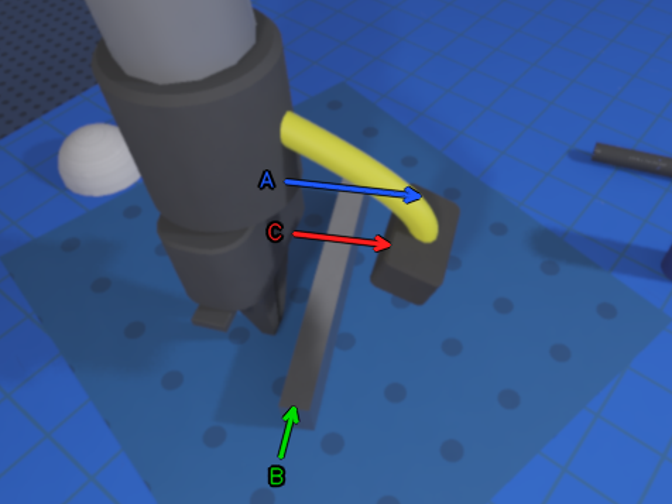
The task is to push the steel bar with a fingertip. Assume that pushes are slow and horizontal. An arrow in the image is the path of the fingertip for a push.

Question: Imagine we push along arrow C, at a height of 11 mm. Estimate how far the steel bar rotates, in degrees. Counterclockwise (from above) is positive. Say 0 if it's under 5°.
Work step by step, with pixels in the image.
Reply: The push goes from (294, 233) to (387, 244).
In the image, it goes mostly right.
The center of mass is at (331, 286).
The push's line passes above the center of mass.
Pushing right, above the center of mass, turns it clockwise.
Answer: -27
